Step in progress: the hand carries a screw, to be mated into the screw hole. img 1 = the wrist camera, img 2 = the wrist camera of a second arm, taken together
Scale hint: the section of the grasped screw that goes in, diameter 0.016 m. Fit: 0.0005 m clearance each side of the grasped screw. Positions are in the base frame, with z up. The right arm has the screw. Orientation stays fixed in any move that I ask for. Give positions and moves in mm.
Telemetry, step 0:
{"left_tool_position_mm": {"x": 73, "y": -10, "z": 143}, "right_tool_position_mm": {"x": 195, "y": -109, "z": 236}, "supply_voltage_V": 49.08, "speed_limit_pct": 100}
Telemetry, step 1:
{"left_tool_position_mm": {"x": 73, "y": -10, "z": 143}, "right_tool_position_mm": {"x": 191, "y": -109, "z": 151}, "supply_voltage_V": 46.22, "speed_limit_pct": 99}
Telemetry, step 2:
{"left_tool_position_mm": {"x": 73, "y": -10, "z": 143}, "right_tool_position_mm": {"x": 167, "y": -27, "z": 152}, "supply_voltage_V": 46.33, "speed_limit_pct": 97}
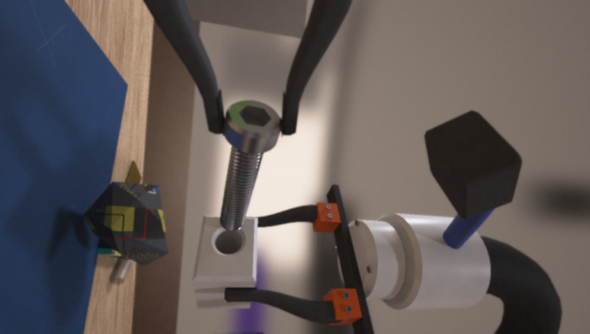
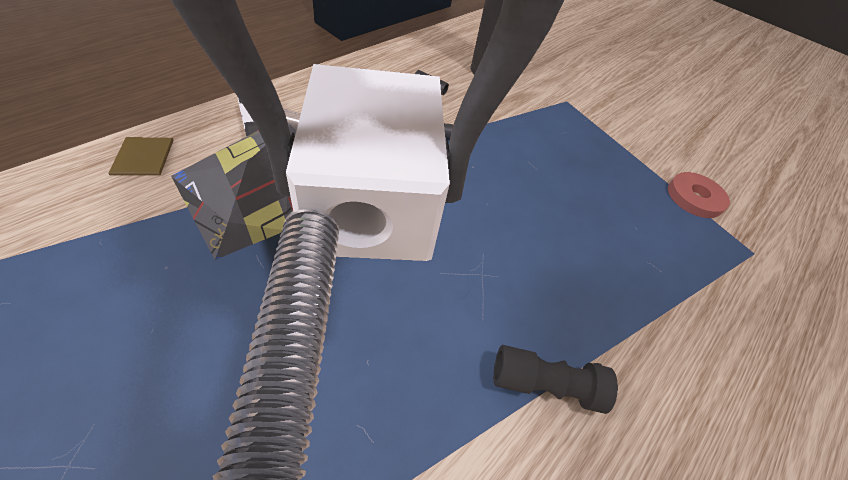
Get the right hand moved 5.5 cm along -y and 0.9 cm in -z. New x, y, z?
{"x": 167, "y": -82, "z": 143}
